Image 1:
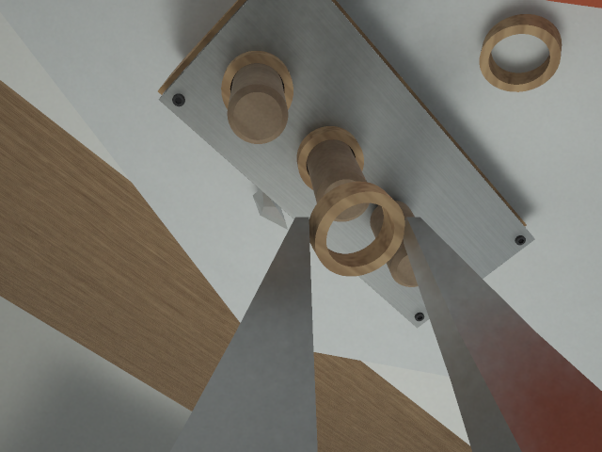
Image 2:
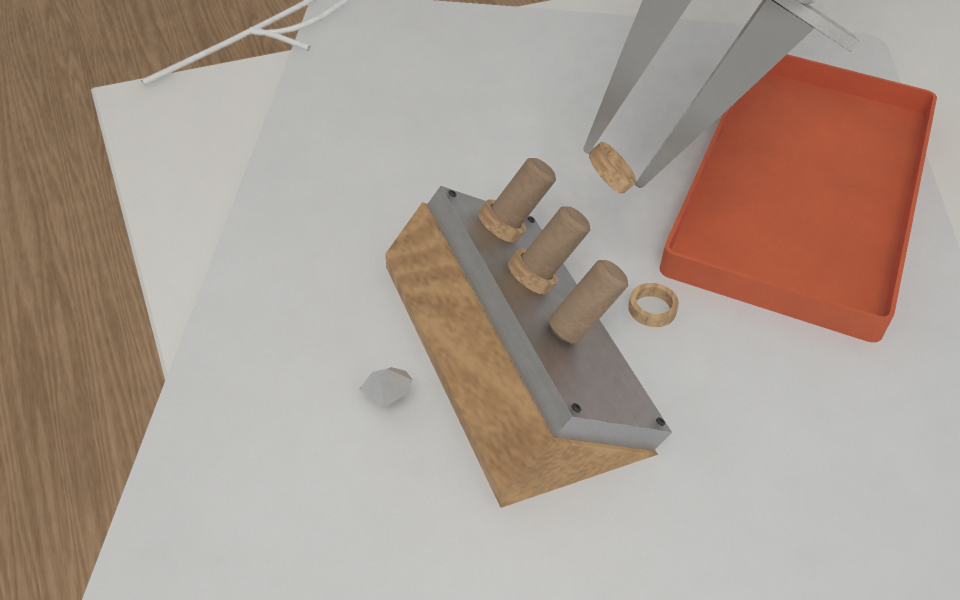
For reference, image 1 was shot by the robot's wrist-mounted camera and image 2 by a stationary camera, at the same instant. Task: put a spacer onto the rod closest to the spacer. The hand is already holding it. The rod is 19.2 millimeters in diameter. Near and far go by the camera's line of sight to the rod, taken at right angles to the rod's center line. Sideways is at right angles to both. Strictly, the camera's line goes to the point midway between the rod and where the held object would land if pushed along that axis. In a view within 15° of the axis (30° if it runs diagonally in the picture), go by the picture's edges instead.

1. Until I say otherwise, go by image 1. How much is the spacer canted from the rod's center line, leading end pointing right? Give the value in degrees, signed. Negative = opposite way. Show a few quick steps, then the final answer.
Leading end at (351,223)
10 mm back along its center line: (364,239)
If it were straight, that would be at (357,240)
The difference has a component of 6.2 px right
At about 3.64 px/mm, that's 6.2 / 3.64 = 1.7 mm
Its tail end leans asin(1.7 / 10) = 10° that way, so its leading end points left
Answer: -10
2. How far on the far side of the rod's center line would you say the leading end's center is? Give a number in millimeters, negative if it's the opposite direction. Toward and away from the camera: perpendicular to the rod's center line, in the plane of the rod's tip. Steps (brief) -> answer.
Image 1: leading end at (351,223), rod at (344,199)
Image 2: leading end at (606,172), rod at (577,216)
Let g be the gap along the axis, d the offset away from image 1's camera, and s the offset to the right in image 1
s ≈ -0.6 mm
In image 1 it looks 7.3 mm out along the axis: 0.44 g + 0.9 d = 7.3
In image 2 it looks 25.8 mm out along the axis: 0.95 g - 0.29 d + 0.13 s = 25.8
Solving: g = 25.9 mm, d = -4.5 mm
Answer: -4.5
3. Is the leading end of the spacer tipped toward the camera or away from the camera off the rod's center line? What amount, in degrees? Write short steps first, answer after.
Leading end at (351,223)
10 mm back along its center line: (364,239)
If it were straight, that would be at (357,240)
The difference has a component of 2.2 px away from the camera
At about 3.1 px/mm, that's 2.2 / 3.1 = 0.7 mm
Its tail end leans asin(0.7 / 10) = 4° that way, so its leading end points toward the camera
Answer: toward, 4°
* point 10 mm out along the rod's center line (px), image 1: (349,212)
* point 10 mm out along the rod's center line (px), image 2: (589,201)
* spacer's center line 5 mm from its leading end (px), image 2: (614,166)
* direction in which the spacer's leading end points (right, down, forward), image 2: [-0.69, 0.57, 0.43]
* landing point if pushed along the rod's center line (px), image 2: (575,211)
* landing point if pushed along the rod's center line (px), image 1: (338,188)
